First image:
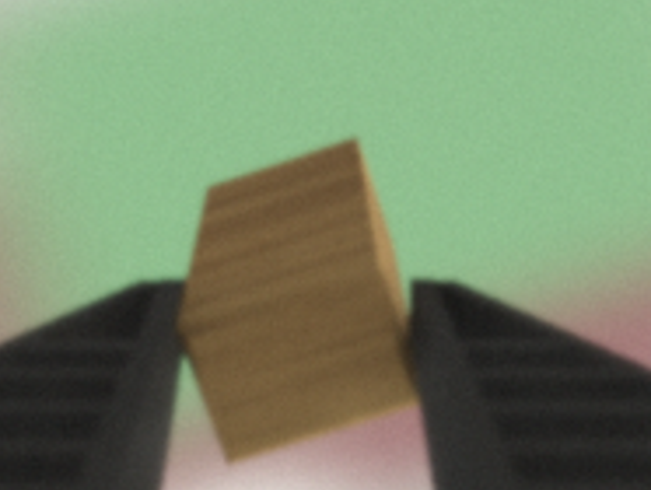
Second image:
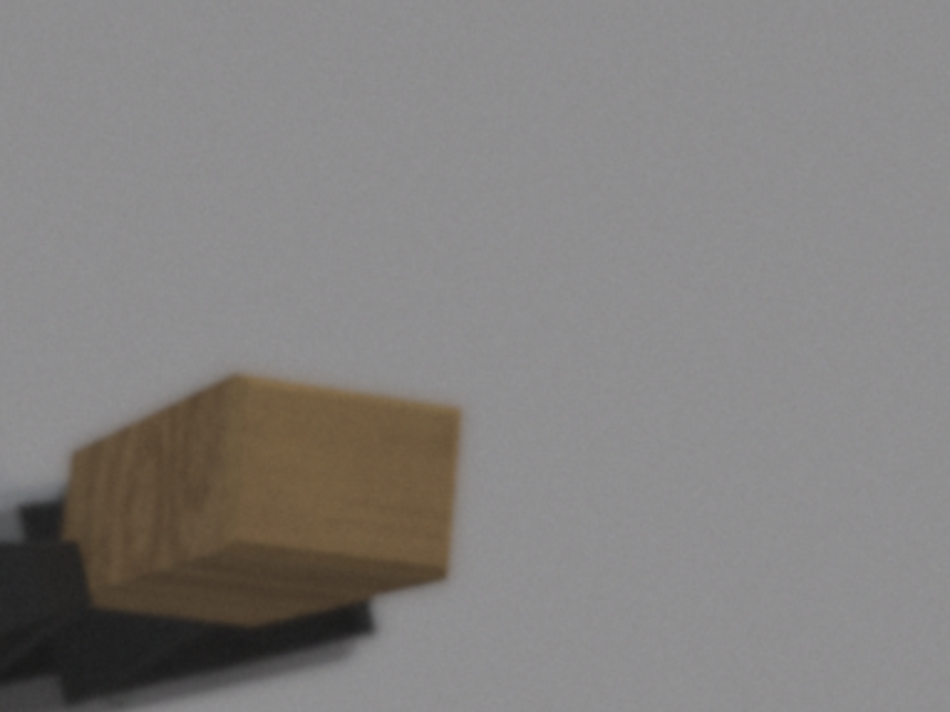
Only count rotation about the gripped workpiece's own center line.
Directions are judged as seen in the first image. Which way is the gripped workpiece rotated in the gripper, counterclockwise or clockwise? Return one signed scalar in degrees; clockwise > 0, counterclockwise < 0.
-19
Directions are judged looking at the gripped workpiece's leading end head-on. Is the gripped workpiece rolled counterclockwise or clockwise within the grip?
clockwise
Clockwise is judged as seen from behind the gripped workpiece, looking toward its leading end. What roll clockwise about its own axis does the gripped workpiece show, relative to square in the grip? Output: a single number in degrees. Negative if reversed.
-19
